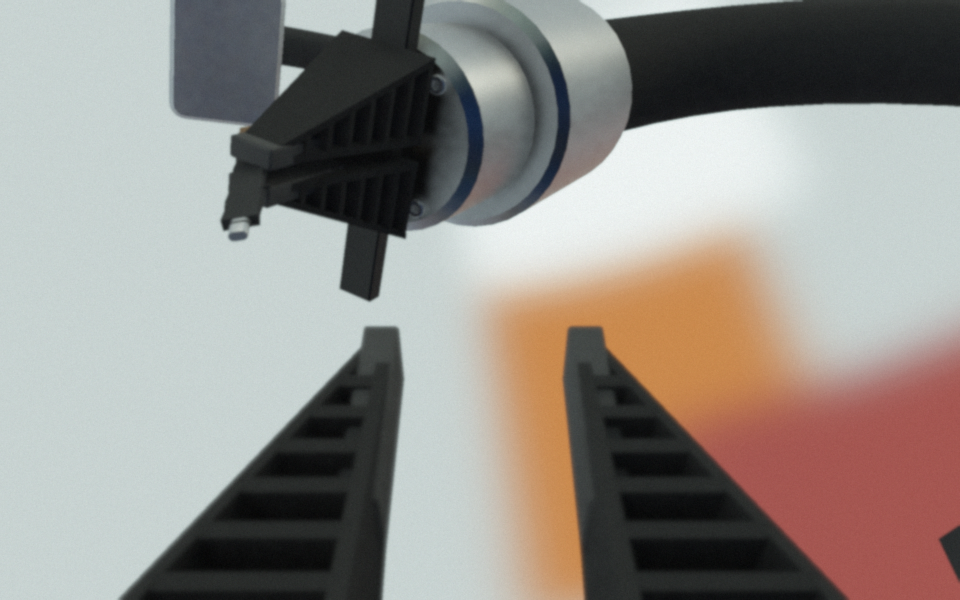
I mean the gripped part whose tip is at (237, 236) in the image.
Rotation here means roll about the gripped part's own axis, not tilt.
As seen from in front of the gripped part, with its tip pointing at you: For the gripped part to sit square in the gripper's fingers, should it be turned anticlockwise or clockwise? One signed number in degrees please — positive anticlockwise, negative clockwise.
-17
